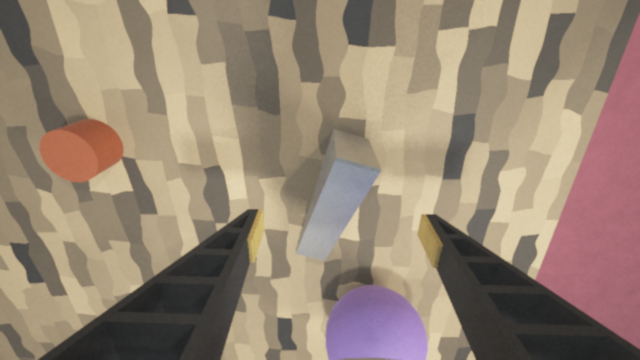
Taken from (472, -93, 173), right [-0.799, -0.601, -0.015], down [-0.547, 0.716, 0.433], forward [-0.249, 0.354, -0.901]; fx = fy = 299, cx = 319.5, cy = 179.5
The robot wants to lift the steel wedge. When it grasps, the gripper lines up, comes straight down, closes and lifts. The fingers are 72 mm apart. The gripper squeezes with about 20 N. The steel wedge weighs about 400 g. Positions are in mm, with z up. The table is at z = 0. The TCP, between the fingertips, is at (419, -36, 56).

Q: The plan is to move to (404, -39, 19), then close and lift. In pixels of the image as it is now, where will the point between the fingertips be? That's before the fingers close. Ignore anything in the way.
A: (361, 196)

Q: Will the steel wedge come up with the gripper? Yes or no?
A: Yes
